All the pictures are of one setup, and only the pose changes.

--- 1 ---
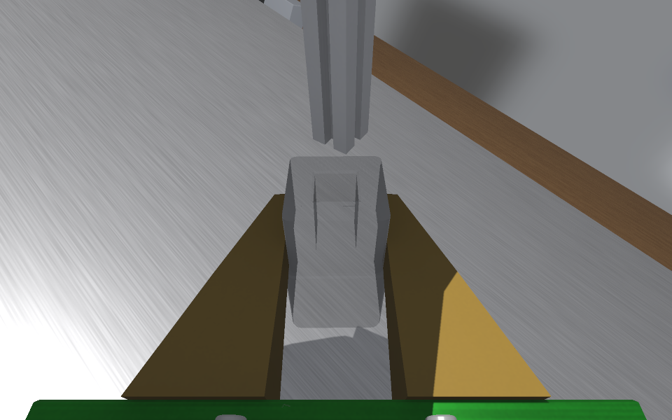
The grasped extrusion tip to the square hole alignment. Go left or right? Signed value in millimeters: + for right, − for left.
-1.2
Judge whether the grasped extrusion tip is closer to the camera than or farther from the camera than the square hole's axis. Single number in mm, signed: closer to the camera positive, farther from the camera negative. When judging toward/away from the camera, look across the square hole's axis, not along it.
-4.4
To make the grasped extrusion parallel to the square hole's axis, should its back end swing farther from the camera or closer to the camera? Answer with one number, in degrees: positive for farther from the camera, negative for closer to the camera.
8
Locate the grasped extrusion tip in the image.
(340, 135)
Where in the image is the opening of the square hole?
(335, 185)
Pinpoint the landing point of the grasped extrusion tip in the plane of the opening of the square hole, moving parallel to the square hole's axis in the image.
(340, 175)
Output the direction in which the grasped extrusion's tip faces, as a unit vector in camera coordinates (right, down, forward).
[0.02, 0.62, 0.79]

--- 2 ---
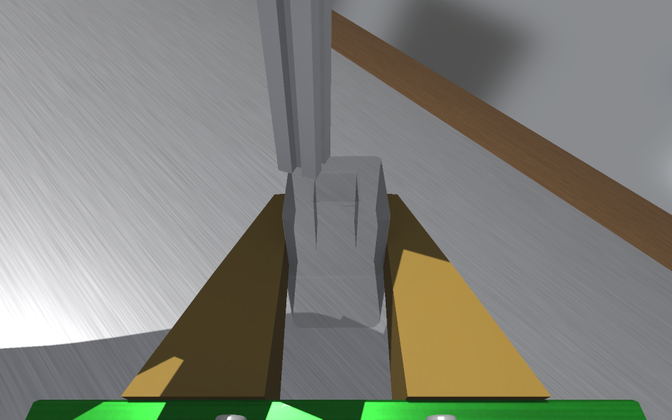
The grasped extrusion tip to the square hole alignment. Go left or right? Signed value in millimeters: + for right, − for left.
7.8
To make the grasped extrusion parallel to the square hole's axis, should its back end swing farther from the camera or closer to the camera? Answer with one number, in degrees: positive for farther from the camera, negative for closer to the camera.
3
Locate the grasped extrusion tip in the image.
(304, 162)
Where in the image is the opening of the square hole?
(335, 185)
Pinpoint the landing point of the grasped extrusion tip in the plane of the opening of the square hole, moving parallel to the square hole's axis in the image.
(306, 186)
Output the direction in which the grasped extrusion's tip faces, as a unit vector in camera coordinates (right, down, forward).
[-0.02, 0.68, 0.73]

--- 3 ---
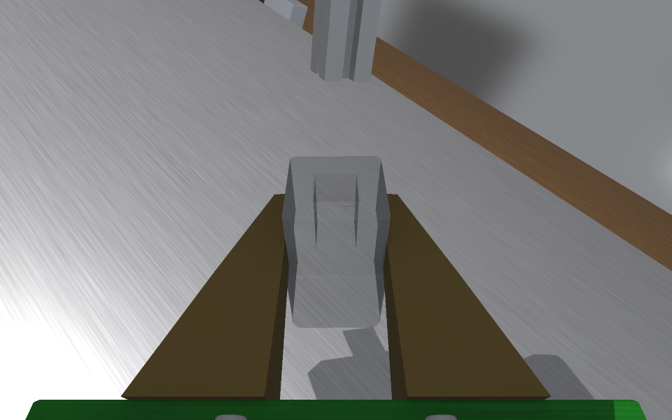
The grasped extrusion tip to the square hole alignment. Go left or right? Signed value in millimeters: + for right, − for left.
-0.8
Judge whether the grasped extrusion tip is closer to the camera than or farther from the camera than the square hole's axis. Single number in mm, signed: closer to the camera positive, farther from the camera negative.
-1.3
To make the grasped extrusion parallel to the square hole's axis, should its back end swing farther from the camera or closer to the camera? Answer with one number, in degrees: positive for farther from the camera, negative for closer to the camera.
-12
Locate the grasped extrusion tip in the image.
(339, 75)
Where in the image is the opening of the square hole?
(335, 185)
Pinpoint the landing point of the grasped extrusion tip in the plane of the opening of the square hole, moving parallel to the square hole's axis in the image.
(338, 182)
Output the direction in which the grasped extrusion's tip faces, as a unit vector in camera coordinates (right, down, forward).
[-0.10, 0.85, 0.52]

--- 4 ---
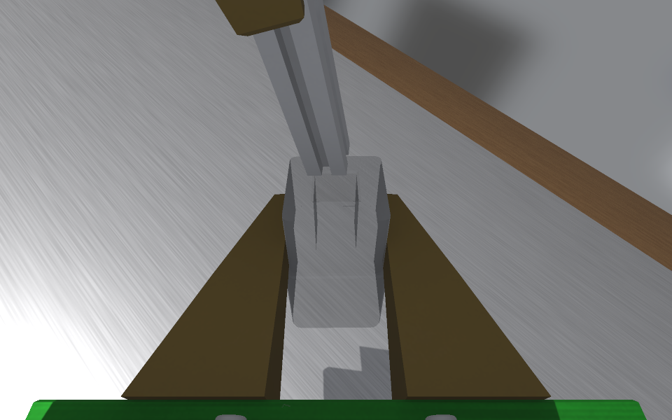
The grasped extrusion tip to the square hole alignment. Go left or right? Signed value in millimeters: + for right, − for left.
1.8
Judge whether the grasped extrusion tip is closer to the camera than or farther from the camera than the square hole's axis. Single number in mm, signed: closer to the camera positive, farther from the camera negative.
-1.4
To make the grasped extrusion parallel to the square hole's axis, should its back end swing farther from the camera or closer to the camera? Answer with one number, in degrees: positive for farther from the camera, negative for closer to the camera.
16
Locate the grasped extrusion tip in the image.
(328, 159)
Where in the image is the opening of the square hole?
(335, 185)
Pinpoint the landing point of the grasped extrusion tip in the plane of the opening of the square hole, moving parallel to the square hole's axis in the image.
(329, 182)
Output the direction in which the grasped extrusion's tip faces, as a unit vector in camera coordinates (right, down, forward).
[0.15, 0.49, 0.86]

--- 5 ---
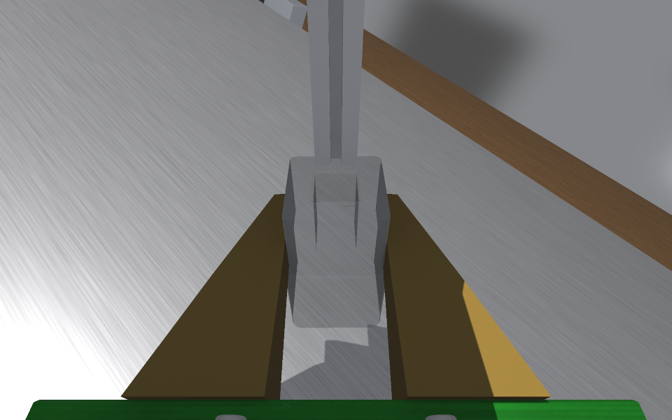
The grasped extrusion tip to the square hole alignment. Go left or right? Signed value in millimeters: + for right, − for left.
0.0
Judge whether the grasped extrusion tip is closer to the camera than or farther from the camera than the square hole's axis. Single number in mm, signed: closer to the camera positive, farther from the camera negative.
0.0
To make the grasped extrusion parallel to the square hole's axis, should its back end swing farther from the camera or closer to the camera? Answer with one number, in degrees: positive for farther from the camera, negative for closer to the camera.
0
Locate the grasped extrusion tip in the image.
(335, 153)
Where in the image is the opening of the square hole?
(335, 185)
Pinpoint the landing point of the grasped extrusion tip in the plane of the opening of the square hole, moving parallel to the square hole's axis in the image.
(335, 185)
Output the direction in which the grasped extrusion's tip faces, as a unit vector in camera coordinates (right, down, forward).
[0.00, 0.72, 0.69]

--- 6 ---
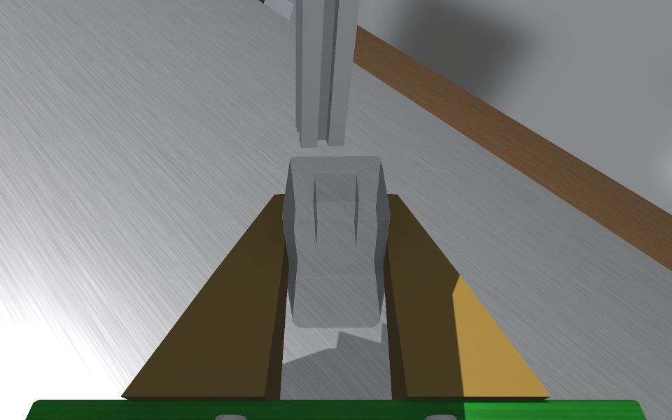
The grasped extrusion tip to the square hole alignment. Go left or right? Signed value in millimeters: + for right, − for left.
4.0
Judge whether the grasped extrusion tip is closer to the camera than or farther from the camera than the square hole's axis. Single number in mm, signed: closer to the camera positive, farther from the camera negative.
-0.8
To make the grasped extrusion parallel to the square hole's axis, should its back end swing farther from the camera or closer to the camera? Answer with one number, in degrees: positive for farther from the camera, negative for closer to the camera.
1
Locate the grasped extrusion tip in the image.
(319, 134)
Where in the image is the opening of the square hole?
(335, 185)
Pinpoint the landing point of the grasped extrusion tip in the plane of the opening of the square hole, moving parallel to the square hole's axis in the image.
(320, 183)
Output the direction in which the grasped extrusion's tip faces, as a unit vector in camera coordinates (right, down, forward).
[-0.08, 0.71, 0.70]

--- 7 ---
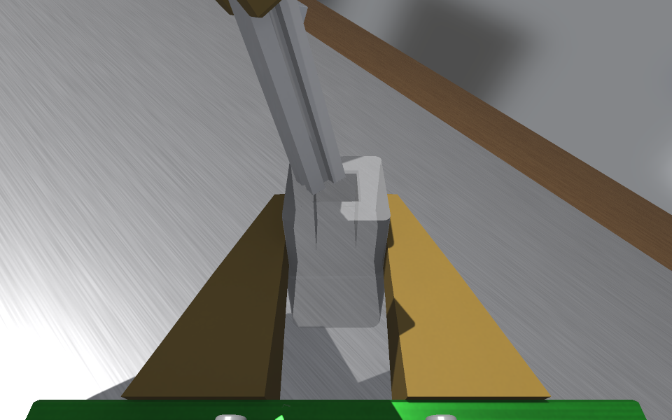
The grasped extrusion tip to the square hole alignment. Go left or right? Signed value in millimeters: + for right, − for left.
4.1
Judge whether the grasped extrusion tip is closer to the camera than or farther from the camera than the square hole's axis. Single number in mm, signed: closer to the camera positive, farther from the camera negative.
-0.3
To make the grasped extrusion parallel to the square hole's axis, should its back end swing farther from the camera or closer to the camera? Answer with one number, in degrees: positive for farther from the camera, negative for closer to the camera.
-7
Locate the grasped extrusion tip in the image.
(320, 179)
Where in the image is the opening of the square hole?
(335, 185)
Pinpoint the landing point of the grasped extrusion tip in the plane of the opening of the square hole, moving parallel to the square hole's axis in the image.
(320, 184)
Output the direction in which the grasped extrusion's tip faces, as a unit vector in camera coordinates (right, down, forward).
[0.24, 0.77, 0.59]

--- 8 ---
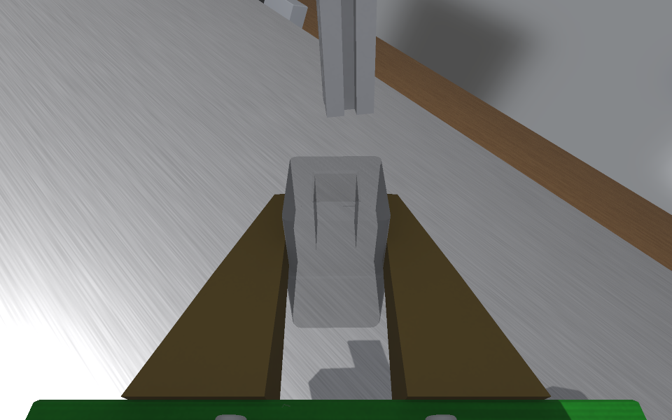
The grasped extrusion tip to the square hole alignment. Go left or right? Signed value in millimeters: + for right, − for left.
-2.6
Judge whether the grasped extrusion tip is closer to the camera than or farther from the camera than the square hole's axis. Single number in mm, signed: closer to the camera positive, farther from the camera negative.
0.7
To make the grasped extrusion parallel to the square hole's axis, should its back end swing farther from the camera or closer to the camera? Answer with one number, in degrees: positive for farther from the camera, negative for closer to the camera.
-2
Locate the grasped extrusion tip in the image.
(347, 105)
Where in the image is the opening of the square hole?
(335, 185)
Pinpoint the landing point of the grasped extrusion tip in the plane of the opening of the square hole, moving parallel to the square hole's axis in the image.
(345, 187)
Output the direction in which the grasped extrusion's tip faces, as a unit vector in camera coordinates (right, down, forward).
[0.04, 0.75, 0.66]
